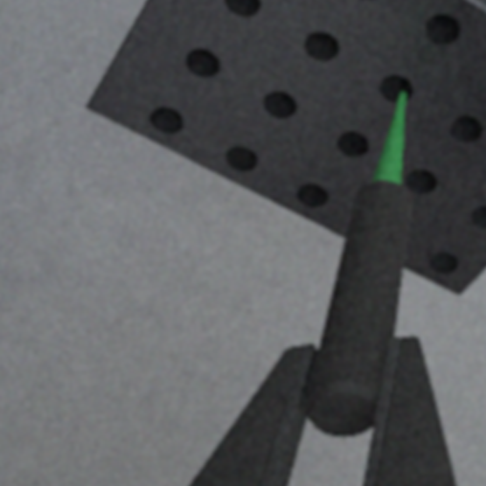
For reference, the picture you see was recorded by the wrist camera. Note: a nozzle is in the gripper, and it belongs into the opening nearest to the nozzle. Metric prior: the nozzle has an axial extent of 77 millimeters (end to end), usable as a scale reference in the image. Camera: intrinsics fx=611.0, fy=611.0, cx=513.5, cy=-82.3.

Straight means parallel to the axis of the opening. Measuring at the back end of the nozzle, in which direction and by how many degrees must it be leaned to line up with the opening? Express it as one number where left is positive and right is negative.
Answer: +3.0°
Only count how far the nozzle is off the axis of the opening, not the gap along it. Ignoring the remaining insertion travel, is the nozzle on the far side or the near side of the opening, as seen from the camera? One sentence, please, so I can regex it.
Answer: It is on the near side.
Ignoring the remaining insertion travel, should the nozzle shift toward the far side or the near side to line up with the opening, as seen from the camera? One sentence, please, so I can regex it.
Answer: It should shift toward the far side.
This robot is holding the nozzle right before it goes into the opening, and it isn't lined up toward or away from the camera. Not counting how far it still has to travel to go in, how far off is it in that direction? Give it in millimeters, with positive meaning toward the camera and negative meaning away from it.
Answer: +2.3 mm
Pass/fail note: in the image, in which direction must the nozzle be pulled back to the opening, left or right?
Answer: Left
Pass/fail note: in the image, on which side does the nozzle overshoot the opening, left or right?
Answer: Right
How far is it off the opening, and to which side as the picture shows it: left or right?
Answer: 2.1 mm to the right
